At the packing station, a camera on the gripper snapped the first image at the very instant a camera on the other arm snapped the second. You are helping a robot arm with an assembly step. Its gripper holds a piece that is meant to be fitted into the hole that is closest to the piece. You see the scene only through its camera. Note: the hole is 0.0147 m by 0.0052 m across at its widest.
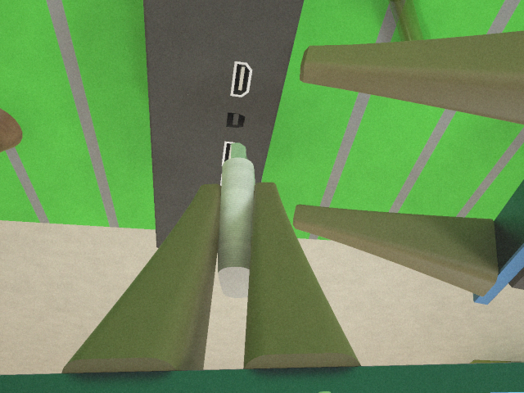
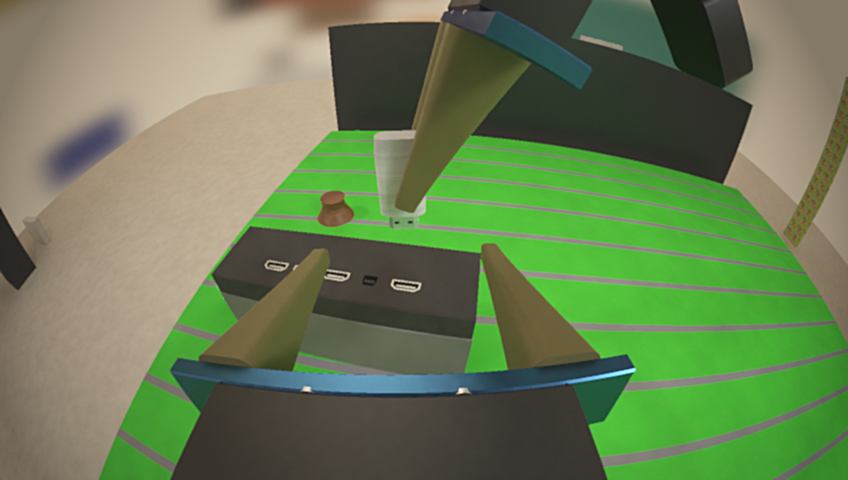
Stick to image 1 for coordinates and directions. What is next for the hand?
Twist the piece 11 deg clockwise, as seen from its back end. Move the piece 0.7 mm left and 0.6 mm farther from the camera. Then slide it straight in.
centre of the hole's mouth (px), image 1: (241, 80)
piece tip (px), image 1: (240, 156)
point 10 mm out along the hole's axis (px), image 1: (240, 96)
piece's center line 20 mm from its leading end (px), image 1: (238, 204)
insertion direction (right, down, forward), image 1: [0.00, -0.78, 0.62]
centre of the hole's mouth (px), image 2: (405, 285)
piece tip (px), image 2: (404, 226)
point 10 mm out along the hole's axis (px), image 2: (405, 273)
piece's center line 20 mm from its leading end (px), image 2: (401, 191)
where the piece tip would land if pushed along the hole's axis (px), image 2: (406, 286)
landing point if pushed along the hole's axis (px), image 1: (243, 79)

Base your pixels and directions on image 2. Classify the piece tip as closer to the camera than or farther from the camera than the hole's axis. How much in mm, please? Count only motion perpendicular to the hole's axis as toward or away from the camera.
0.8 mm closer

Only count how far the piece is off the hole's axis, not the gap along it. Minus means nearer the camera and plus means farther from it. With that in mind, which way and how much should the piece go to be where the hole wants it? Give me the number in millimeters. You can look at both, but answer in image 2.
+0.8 mm
